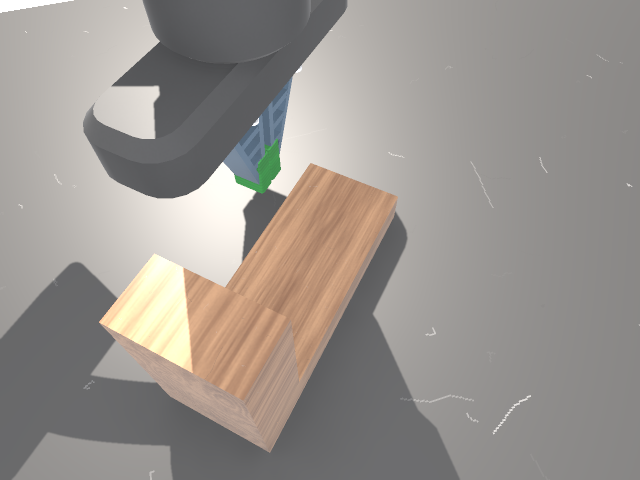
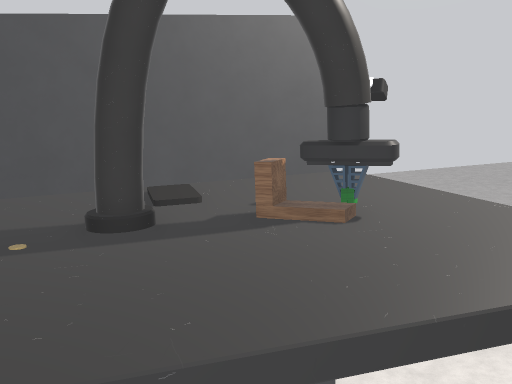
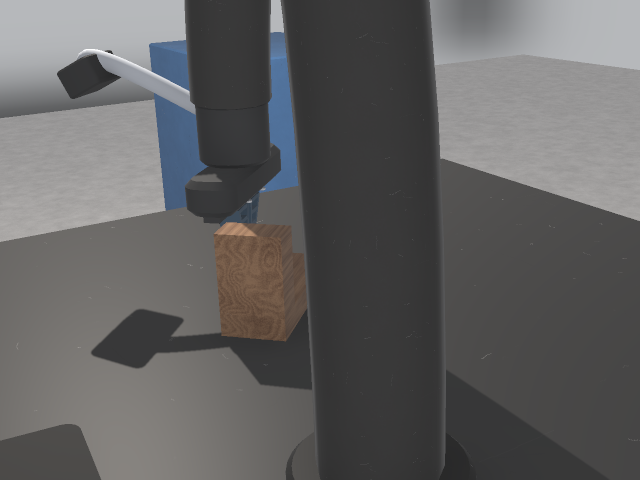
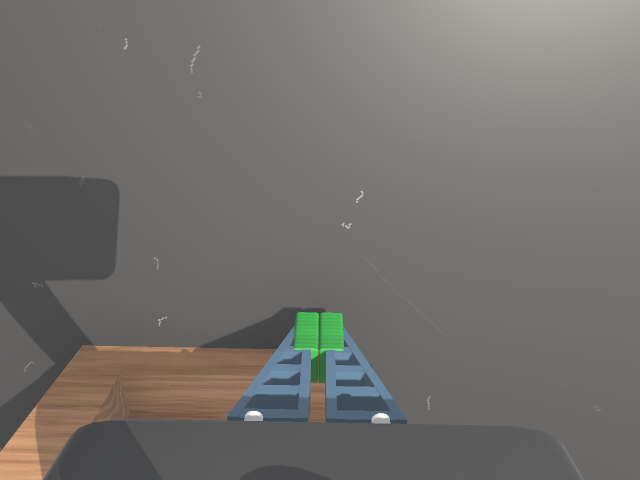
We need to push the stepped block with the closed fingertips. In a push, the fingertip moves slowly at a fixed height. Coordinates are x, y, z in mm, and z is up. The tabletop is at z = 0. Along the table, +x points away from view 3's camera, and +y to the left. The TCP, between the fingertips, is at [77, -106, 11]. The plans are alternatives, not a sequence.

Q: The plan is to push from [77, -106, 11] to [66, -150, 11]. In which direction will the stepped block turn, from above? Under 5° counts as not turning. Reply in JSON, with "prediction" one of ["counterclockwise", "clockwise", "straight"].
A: {"prediction": "clockwise"}

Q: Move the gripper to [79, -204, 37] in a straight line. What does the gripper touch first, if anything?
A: The stepped block

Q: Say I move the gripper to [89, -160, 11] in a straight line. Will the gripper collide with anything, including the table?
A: Yes.
